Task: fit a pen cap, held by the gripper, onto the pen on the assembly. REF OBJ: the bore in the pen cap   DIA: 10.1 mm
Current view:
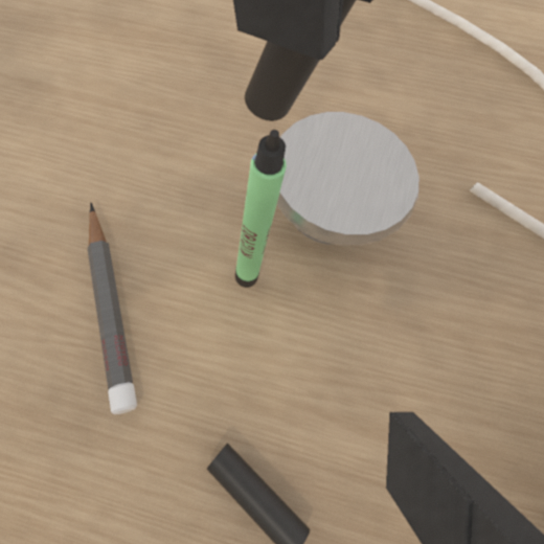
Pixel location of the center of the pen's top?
(274, 133)

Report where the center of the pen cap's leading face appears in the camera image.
(267, 101)

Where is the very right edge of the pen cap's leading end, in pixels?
(289, 107)

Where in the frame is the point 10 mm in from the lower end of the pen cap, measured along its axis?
(279, 77)

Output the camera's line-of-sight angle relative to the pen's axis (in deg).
38 deg

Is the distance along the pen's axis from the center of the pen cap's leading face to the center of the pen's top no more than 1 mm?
no

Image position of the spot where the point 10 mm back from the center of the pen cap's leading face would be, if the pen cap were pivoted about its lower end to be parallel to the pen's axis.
(271, 74)

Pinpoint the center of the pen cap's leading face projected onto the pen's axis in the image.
(280, 105)

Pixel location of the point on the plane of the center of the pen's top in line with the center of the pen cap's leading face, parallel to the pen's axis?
(262, 128)

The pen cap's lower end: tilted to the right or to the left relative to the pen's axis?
left

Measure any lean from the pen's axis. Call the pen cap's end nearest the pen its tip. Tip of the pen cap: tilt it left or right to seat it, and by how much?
Right by 12°
